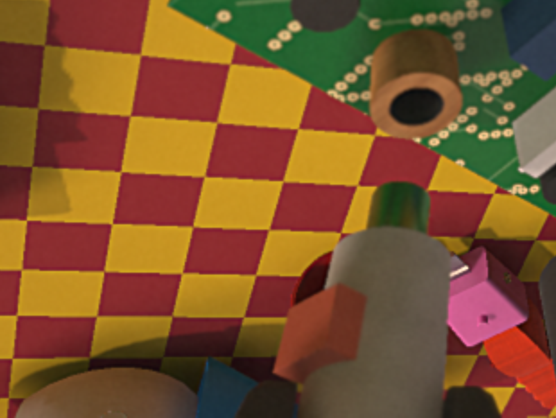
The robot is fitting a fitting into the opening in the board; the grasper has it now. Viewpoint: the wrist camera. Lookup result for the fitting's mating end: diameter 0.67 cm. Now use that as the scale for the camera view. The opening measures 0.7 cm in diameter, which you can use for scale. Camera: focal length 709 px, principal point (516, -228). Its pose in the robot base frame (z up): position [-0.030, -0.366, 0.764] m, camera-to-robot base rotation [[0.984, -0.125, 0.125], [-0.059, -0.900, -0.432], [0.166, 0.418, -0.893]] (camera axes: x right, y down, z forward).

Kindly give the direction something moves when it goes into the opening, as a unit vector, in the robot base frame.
[0.00, 0.00, -1.00]

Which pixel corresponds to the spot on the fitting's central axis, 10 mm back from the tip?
(387, 297)

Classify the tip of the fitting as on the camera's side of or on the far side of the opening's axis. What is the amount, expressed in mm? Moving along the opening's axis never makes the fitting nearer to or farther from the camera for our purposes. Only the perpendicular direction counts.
0 mm

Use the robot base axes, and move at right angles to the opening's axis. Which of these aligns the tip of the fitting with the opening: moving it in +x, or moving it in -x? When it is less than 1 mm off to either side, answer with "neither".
+x

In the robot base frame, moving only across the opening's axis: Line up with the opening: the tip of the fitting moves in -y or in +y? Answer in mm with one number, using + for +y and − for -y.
-1

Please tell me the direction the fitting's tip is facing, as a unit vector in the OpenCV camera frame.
[0.00, -0.49, 0.87]

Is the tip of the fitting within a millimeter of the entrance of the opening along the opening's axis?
no

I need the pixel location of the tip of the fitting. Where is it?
(401, 197)

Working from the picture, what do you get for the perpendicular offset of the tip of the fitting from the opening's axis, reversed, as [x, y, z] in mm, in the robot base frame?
[2.2, -0.6, 0.0]

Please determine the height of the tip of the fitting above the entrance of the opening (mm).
12 mm

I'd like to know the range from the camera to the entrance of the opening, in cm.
10.3 cm

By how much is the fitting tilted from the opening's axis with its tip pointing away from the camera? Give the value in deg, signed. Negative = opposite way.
-5

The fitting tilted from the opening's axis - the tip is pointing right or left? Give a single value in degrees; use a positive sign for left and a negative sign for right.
-10

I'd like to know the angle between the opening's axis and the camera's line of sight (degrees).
50 deg

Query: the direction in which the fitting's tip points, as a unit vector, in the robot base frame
[0.17, 0.07, -0.98]

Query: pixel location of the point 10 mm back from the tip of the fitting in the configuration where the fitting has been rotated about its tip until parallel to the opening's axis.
(403, 291)

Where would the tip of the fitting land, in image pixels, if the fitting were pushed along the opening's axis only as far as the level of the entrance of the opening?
(399, 106)

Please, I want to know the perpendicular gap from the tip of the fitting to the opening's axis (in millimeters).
2 mm
